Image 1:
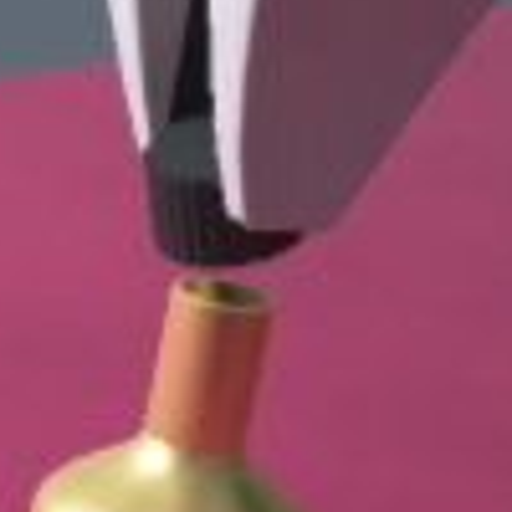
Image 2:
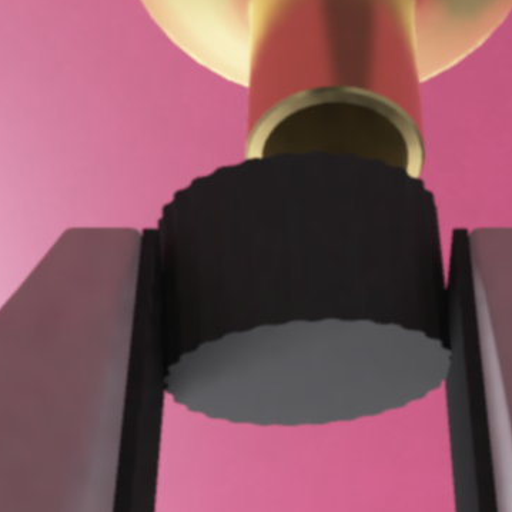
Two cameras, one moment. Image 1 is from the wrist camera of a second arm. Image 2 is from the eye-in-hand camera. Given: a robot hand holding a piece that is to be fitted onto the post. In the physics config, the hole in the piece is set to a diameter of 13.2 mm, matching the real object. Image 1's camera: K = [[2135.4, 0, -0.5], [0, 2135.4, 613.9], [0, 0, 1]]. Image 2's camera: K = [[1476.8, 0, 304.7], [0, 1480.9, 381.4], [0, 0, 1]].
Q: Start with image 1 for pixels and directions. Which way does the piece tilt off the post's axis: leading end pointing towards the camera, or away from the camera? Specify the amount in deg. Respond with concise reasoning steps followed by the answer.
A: If it were straight, the piece would be seen about 76° from end-on
It's seen about 63° from end-on
Its rear end leans 76 - 63 = 13° towards the camera, so its leading end points away from the camera
Final answer: Away, 13 deg
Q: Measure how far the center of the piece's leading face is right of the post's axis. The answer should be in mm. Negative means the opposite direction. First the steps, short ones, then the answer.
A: Leading end at (231, 231), post at (225, 293)
Gap along the axis ≈ 6.7 mm
Pushed straight on, it lands at (219, 286)
Its miss has a component of 6.6 px left
Scale that way ≈ 8.44 px/mm
Offset = 6.6 / 8.44 = 0.8 mm
Final answer: -0.8
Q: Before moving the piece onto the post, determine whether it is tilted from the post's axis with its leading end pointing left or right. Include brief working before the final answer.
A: Leading end at (231, 231)
10 mm back along its center line: (223, 153)
If it were straight, that would be at (248, 148)
The difference has a component of 23.2 px left
At about 8.67 px/mm, that's 23.2 / 8.67 = 2.7 mm
Its rear end leans asin(2.7 / 10) = 16° that way, so its leading end points right
Final answer: Right
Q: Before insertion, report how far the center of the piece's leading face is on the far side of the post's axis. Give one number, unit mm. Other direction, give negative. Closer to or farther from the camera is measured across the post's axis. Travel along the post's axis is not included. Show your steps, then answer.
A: Image 1: leading end at (231, 231), post at (225, 293)
Image 2: leading end at (297, 221), post at (334, 161)
Let g be the gap along the axis, d the offset away from image 1's camera, and s the offset to the right in image 1
s ≈ -0.8 mm
In image 1 it looks 7.1 mm out along the axis: 0.96 g + 0.27 d = 7.1
In image 2 it looks -2.6 mm across the axis (right is positive): -0.86 d + 0.51 s = -2.6
Solving: g = 6.7 mm, d = 2.5 mm
Final answer: 2.5
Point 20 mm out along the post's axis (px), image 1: (259, 125)
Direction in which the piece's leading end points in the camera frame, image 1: [0.15, 0.80, 0.59]
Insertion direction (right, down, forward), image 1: [-0.15, 0.89, 0.43]
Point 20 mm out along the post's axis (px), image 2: (339, 379)
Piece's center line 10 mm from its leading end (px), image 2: (308, 362)
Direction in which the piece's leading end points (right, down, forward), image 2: [-0.07, -0.93, 0.36]
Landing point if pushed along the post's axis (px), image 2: (297, 155)
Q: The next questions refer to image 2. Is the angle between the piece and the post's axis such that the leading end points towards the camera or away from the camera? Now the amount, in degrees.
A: Towards, 20 deg
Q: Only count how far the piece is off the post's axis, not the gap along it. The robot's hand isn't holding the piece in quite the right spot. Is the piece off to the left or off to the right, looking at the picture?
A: It's off to the left.
